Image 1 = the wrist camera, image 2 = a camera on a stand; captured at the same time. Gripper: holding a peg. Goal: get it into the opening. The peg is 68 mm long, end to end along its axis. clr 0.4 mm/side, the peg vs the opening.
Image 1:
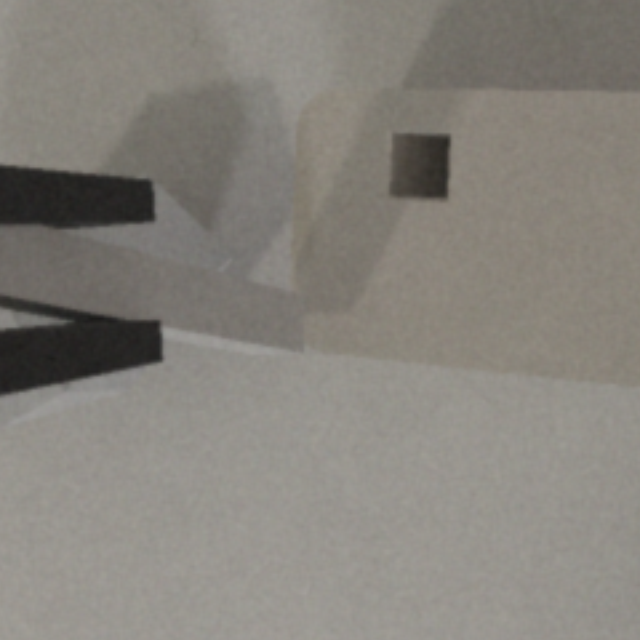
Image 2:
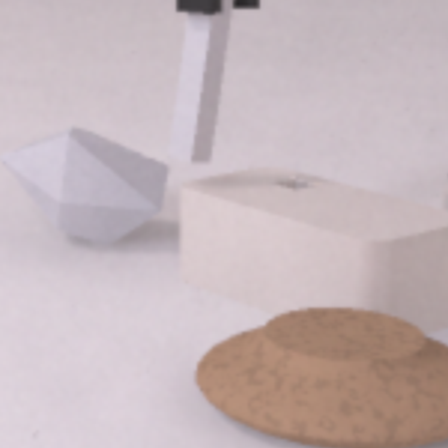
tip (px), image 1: (279, 325)
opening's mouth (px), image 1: (418, 165)
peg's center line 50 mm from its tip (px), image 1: (65, 277)
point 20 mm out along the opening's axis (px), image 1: (353, 162)
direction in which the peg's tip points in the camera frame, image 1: [0.60, 0.21, 0.77]
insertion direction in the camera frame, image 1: [0.61, 0.04, 0.79]
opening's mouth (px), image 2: (295, 183)
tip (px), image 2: (189, 160)
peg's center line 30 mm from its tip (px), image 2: (204, 52)
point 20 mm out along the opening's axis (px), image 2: (296, 112)
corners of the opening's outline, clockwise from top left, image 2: (271, 182), (295, 178), (319, 184), (295, 189)
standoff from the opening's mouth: 6.5 mm
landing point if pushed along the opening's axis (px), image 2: (188, 183)
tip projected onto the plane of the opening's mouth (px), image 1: (301, 321)
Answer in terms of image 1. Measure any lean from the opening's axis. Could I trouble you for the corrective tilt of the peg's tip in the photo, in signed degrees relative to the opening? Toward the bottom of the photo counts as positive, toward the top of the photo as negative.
-10.0°
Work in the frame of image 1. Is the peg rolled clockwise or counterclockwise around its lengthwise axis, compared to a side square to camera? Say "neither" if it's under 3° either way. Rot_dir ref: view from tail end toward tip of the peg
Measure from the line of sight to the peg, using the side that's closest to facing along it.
counterclockwise
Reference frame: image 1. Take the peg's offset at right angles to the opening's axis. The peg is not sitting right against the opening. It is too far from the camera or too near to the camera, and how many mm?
Too far from the camera, by 20.2 mm.
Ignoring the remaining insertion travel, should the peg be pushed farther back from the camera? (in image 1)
No.
